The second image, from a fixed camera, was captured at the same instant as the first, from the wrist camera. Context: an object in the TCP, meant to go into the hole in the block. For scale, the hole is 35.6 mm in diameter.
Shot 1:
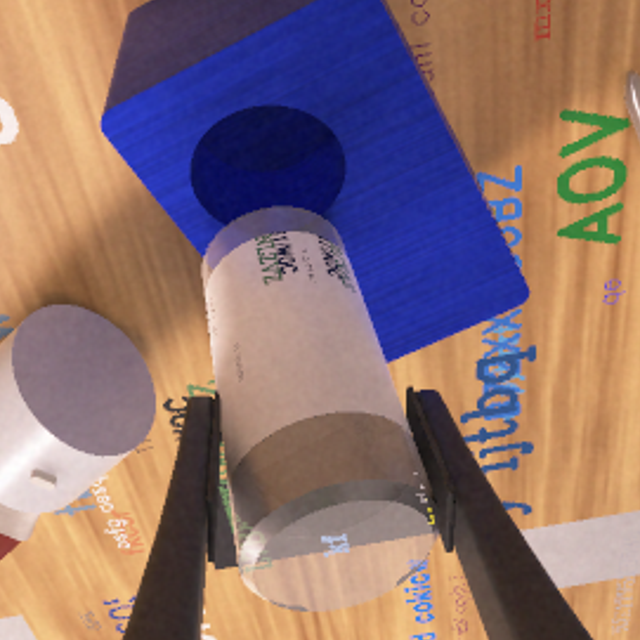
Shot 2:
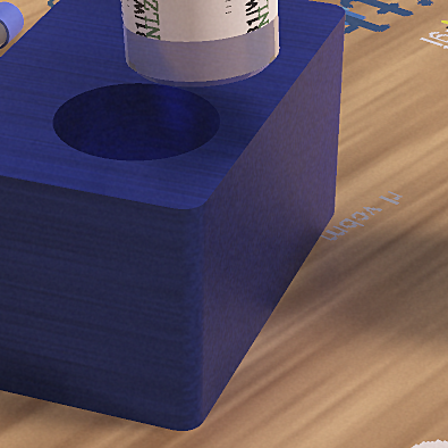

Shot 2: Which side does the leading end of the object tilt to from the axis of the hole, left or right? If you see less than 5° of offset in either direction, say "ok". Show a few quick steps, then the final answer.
Leading end at [202, 61]
10 mm back along its center line: [200, 17]
If it were straight, that would be at [203, 18]
The difference has a component of 3.0 px left
At about 4.71 px/mm, that's 3.0 / 4.71 = 0.6 mm
Its tail end leans asin(0.6 / 10) = 3° that way, so its leading end points right
Answer: ok

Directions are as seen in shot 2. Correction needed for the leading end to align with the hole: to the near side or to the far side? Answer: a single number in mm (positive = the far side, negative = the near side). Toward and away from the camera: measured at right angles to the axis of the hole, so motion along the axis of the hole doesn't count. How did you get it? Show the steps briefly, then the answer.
Shot 2: leading end at [202, 61], hole at [136, 120]
Shot 1: leading end at [272, 258], hole at [268, 172]
Let g be the gap along the axis, d the offset away from shot 2's camera, and s the offset to the right in shot 2
s ≈ 14.1 mm
In shot 2 it looks 12.4 mm out along the axis: 0.89 g + 0.46 d - 0.01 s = 12.4
In shot 1 it looks -0.8 mm across the axis (right is positive): 0.72 d - 0.69 s = -0.8
Solving: g = 7.7 mm, d = 12.4 mm
Answer: -12.4

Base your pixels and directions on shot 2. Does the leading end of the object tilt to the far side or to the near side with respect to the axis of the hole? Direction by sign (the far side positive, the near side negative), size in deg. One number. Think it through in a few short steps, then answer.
If it were straight, the object would be seen about 64° from end-on
It's seen about 69° from end-on
Its tail end leans 69 - 64 = 5° to the far side, so its leading end points to the near side
Answer: -5

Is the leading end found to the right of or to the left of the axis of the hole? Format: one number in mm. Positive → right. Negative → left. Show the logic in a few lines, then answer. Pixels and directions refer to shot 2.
Leading end at [202, 61], hole at [136, 120]
Gap along the axis ≈ 7.6 mm
Pushed straight in, it lands at [202, 93]
Its miss has a component of 65.9 px right
Scale that way ≈ 4.66 px/mm
Offset = 65.9 / 4.66 = 14.1 mm
Answer: 14.1
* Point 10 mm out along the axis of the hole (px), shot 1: [270, 198]
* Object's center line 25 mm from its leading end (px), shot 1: [291, 338]
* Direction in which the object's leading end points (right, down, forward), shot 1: [-0.19, -0.51, 0.84]
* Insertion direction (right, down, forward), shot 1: [-0.09, -0.51, 0.86]
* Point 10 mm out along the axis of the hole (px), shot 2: [136, 77]
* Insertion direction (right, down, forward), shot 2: [0.02, 0.83, 0.55]
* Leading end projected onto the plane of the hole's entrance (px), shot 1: [271, 237]
